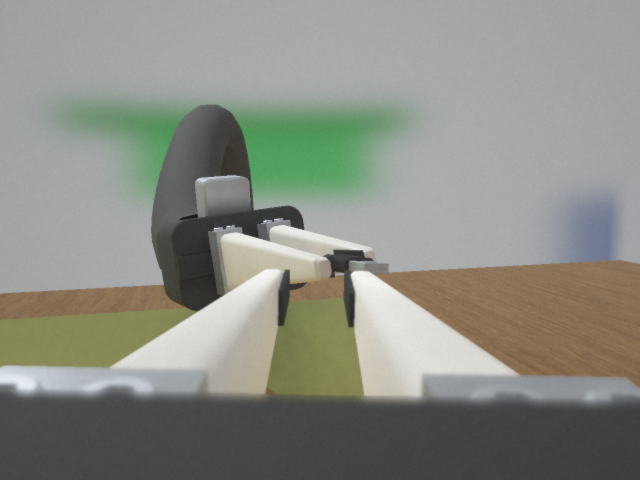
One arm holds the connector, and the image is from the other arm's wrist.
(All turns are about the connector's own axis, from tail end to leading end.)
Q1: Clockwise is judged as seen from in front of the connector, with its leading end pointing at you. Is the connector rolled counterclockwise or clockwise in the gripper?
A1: clockwise

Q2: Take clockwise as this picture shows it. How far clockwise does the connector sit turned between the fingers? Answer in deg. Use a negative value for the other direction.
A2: +11

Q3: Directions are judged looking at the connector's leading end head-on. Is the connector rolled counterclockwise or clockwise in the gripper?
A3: clockwise
